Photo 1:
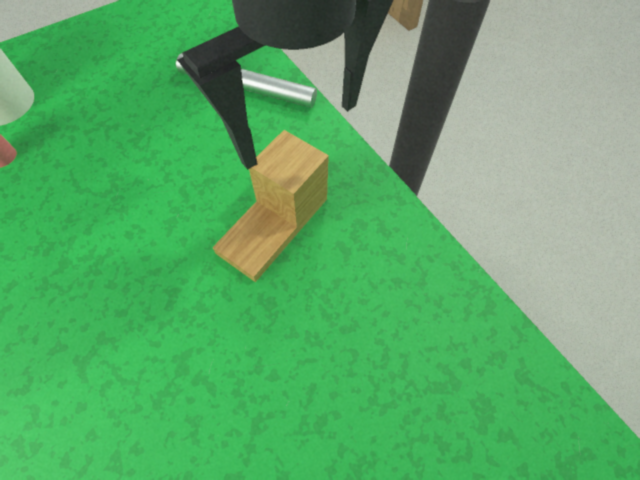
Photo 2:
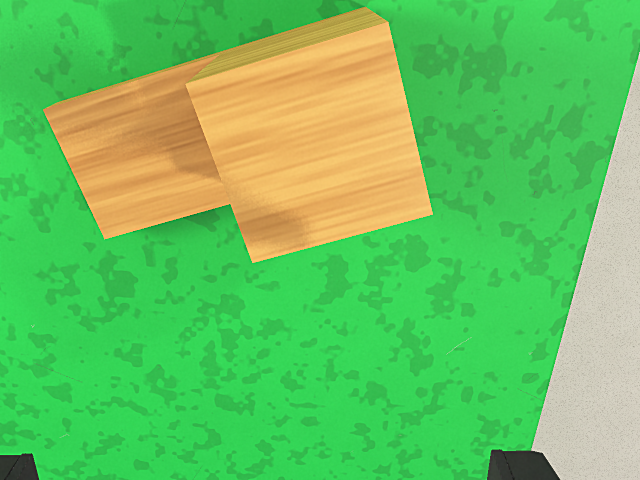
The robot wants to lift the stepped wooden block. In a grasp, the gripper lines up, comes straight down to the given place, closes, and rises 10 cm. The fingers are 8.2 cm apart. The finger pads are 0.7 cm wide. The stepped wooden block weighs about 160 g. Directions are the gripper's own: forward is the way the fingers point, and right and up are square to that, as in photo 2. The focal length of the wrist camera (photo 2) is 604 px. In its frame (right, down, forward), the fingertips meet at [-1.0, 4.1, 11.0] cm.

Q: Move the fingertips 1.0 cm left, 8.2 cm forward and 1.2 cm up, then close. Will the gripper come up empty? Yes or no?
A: Yes

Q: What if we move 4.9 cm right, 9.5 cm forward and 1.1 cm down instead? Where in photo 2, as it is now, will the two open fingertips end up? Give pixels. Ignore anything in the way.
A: [310, 278] and [555, 276]
